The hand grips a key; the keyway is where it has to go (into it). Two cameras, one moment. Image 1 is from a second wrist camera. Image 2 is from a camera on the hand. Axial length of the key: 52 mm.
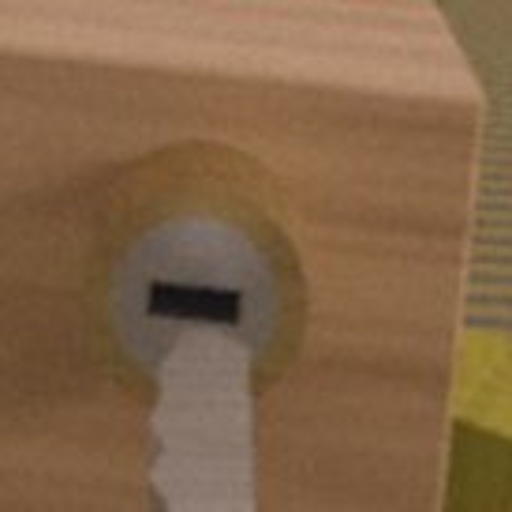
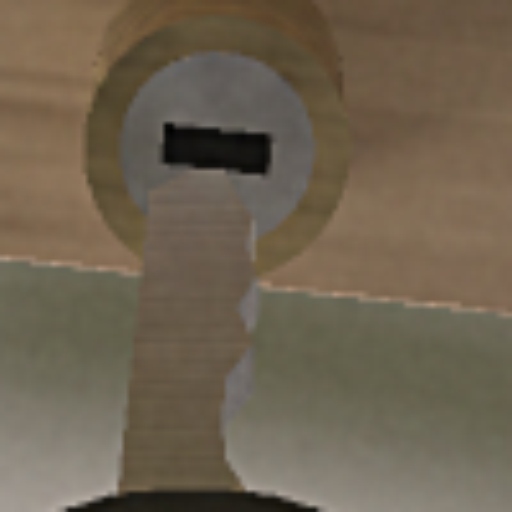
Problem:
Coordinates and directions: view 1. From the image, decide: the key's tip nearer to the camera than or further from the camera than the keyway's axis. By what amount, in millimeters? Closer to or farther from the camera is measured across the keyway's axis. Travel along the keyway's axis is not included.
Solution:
0 mm
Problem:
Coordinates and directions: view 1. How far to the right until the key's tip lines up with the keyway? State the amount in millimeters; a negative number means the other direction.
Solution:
-1
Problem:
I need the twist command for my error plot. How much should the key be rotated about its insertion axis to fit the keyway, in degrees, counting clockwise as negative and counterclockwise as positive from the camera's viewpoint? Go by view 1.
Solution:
-6°
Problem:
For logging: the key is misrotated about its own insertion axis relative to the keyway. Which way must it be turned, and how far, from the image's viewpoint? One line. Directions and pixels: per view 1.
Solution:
clockwise 6 degrees
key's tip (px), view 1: (199, 346)
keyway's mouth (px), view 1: (194, 302)
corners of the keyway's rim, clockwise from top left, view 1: (149, 279), (242, 290), (238, 325), (145, 315)
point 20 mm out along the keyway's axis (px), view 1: (187, 435)
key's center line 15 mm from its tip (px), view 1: (196, 455)
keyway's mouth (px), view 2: (216, 149)
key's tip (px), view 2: (207, 189)
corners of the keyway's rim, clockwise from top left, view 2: (164, 122), (273, 134), (269, 175), (160, 163)
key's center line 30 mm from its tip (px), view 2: (195, 488)
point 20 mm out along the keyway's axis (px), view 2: (213, 312)
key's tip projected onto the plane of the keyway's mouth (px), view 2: (209, 143)
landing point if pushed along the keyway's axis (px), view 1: (200, 308)
